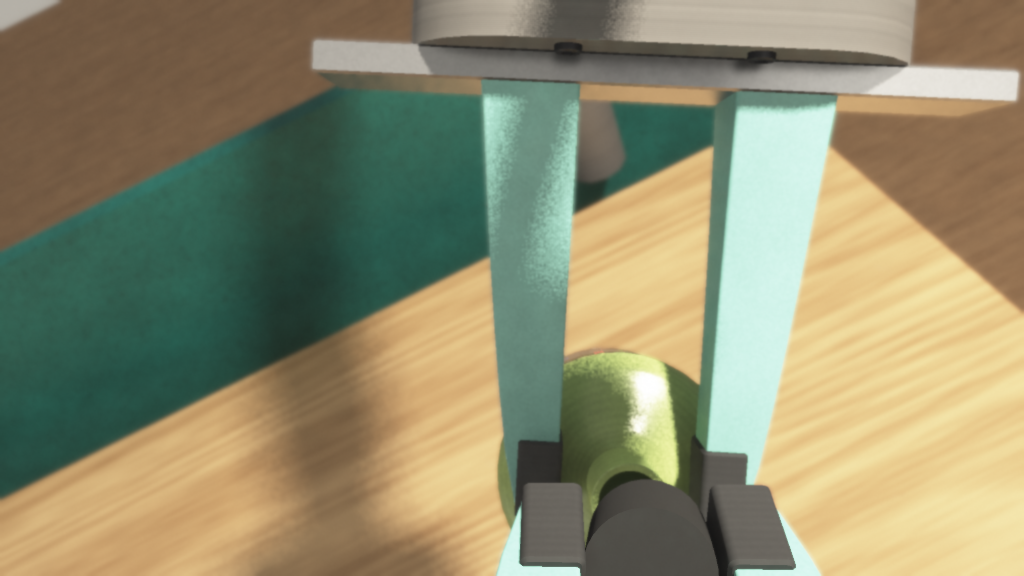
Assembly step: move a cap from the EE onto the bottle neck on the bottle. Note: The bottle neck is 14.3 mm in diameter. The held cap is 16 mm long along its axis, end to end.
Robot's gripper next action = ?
Tilt the cap's back end 6° to the right and 3° toward the top of the picture, pivoting on its leading end. Then push it straight on.
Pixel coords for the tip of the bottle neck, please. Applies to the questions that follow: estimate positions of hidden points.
(630,503)
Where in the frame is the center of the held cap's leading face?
(648,538)
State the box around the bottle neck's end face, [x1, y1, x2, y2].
[591, 463, 670, 543]
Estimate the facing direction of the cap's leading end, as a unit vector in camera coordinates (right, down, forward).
[0.15, -0.01, 0.99]
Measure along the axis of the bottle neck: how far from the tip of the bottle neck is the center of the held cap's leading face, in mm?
Unclear when looking along the axis: probably 15 to 32 mm. A look from the side would help.
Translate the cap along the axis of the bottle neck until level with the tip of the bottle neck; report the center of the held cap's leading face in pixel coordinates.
(632,503)
